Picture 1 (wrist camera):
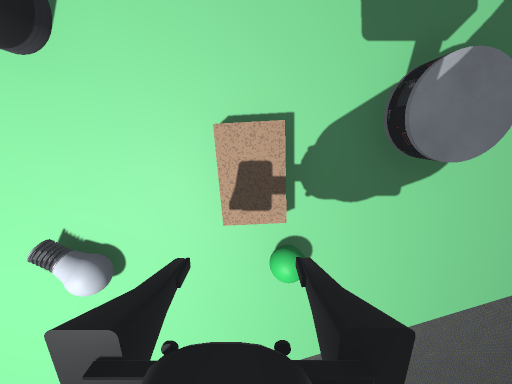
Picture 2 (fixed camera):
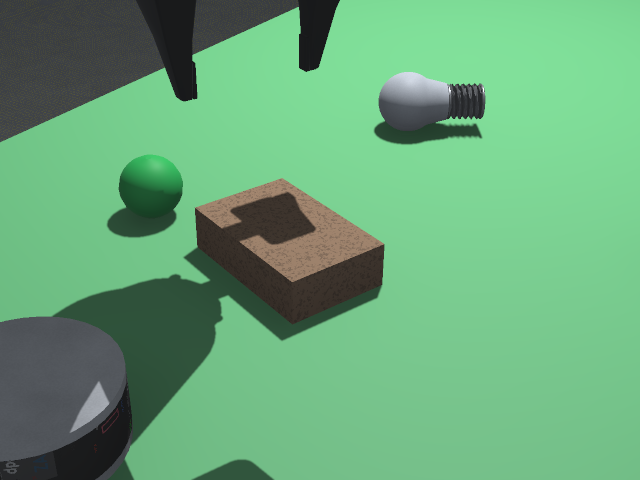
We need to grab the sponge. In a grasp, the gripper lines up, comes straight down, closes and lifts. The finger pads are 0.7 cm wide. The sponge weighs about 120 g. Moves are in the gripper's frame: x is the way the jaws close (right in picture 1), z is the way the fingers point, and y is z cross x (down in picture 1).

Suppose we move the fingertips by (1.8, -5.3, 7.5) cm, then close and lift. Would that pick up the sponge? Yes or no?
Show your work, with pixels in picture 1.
Open fingertips: (229, 164) and (303, 163)
Their height above the table: 1.8 cm
Way in: a finger hits the sponge at (226, 169).
Answer: No
